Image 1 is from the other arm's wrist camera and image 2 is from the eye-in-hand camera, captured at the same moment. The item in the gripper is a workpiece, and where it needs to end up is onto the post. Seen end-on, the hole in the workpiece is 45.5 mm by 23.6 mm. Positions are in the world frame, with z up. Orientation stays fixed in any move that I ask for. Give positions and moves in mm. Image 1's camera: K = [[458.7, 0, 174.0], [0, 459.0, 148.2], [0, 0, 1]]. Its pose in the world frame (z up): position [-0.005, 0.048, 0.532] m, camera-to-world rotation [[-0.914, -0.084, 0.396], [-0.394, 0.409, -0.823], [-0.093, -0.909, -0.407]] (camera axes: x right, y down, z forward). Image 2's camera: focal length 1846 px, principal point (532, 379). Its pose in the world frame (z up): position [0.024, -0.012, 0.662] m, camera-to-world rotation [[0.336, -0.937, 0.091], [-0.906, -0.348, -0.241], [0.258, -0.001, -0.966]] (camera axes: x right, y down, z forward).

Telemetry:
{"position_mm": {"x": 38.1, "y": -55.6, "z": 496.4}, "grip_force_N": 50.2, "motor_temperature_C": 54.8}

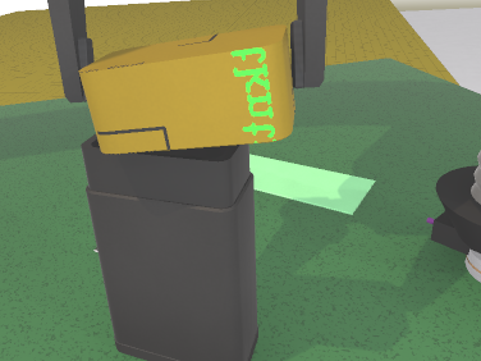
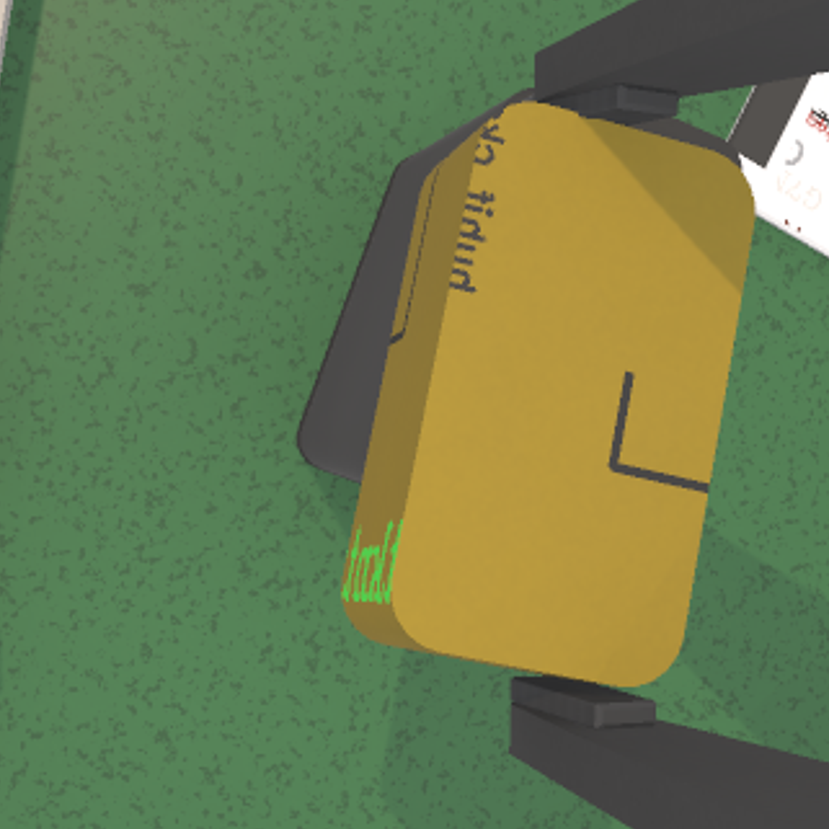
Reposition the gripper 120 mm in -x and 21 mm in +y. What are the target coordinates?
{"x": -81.9, "y": -34.6, "z": 496.4}
